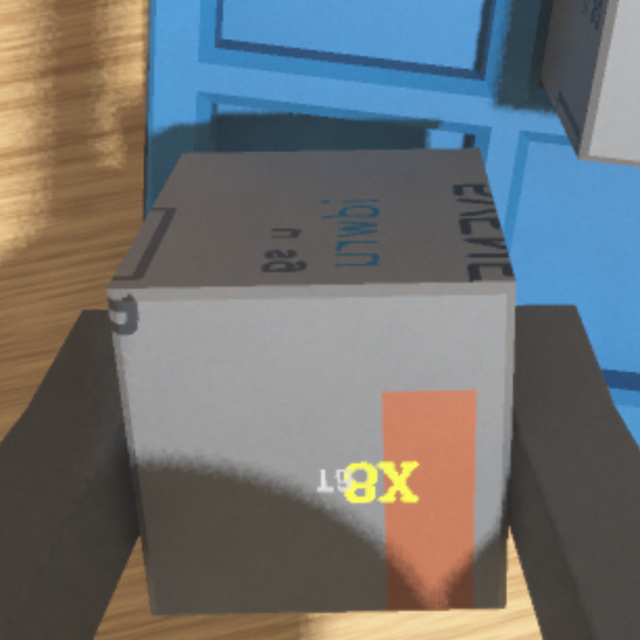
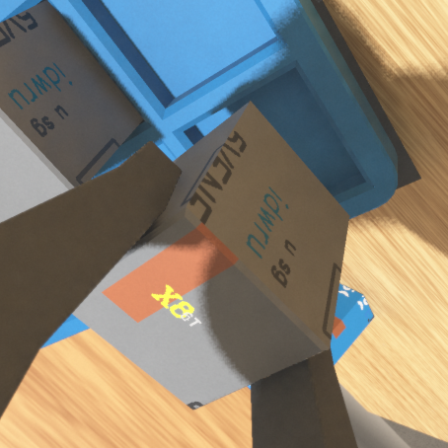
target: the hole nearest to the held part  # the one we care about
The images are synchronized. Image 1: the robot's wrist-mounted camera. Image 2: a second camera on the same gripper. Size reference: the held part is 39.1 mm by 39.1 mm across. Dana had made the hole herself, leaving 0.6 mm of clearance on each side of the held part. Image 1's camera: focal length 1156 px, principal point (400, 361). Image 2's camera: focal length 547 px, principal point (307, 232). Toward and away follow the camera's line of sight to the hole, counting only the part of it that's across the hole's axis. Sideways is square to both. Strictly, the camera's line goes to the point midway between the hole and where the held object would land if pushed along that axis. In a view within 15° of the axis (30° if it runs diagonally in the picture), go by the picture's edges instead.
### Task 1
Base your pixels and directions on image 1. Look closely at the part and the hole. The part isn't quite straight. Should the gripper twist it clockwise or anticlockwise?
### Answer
clockwise
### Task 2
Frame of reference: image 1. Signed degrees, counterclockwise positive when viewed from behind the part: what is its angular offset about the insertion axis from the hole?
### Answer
+8
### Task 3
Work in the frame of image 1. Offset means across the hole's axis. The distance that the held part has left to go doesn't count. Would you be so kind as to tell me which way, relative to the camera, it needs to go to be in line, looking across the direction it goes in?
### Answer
Away from the camera
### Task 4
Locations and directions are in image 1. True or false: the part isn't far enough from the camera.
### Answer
True
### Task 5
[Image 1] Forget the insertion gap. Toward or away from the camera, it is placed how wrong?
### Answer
Too much toward the camera
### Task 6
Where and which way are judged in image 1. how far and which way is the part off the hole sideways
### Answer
1.8 mm right
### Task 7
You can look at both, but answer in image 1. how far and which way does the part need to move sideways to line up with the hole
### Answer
1.8 mm left
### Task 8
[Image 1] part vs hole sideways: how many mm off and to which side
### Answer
1.8 mm, right
